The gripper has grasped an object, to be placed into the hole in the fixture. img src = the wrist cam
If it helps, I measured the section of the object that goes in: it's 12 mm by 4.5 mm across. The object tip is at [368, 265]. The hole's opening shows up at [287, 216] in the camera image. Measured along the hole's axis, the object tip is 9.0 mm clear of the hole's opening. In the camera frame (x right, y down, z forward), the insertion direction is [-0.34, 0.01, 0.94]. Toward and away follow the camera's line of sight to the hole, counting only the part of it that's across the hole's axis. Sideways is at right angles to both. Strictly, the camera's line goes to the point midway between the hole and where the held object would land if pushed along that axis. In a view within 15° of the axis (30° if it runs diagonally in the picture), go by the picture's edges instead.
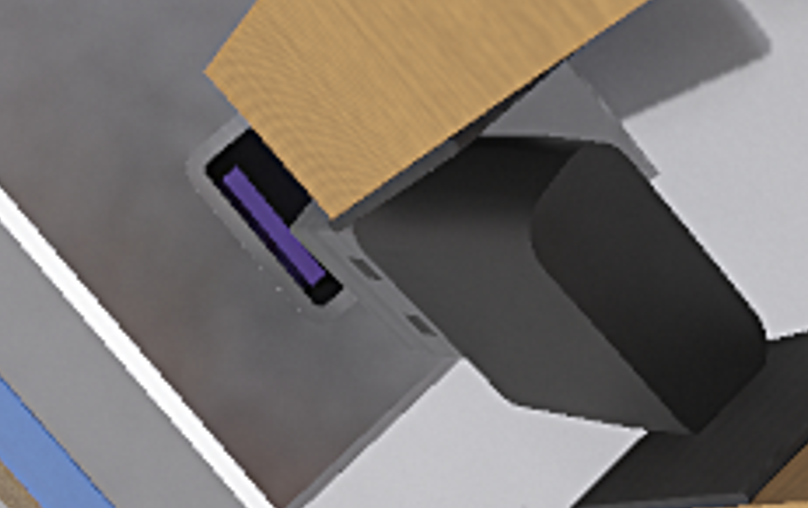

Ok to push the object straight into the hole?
Not yet. Tilt the object's tail end 14 degrees toward the top of the picture and 4 degrees nearer to the camera, pivoting on its tip. Twist it 10 degrees clockwise, as seen from its tail end. Move the object 5 mm toward the top of the picture. Then slide it straight in.
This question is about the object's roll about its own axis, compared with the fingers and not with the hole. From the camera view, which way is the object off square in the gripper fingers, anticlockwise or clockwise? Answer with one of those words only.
anticlockwise
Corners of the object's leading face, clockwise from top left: [329, 177], [447, 300], [407, 352], [286, 229]
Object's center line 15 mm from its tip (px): [498, 277]
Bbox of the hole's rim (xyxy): [199, 121, 372, 311]
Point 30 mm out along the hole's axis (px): [458, 117]
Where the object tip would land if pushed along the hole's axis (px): [323, 285]
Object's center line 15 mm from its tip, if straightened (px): [460, 225]
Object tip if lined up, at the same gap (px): [330, 191]
